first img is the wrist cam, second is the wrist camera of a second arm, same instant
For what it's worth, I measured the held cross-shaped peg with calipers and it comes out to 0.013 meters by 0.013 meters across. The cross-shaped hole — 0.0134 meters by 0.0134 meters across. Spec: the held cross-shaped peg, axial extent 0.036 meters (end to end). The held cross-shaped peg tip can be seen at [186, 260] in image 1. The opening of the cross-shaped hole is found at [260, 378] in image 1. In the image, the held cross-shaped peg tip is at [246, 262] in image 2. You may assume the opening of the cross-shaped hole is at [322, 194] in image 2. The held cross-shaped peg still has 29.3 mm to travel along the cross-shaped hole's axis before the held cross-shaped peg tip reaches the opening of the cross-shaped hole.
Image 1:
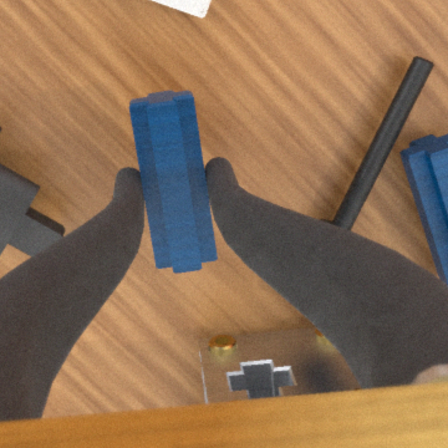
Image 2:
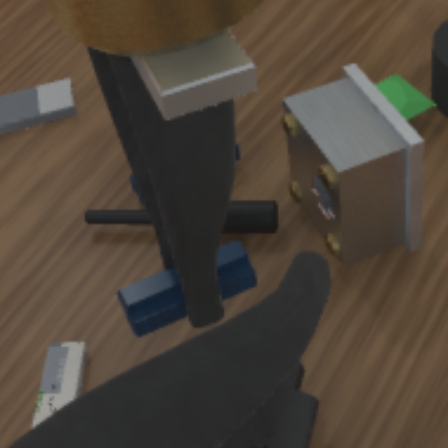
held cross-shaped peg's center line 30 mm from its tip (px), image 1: [164, 124]
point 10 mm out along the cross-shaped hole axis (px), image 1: [256, 337]
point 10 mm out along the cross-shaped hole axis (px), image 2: [290, 206]
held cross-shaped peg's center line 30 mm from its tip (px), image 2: [146, 305]
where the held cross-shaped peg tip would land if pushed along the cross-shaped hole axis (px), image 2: [342, 224]
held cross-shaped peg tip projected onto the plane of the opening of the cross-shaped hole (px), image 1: [200, 383]
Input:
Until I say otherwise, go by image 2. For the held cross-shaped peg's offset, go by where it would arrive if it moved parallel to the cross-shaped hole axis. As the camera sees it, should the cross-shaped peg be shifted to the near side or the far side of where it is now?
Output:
the far side
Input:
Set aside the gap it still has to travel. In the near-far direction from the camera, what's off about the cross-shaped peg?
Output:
It's too near the camera.
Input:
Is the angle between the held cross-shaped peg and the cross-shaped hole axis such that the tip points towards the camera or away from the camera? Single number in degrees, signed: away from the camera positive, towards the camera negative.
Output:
+2
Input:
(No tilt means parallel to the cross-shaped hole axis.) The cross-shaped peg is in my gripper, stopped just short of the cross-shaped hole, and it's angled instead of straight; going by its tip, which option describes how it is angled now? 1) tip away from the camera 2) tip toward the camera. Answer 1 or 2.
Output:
1
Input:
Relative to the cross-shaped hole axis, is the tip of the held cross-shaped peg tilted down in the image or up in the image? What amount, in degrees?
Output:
up, 2°
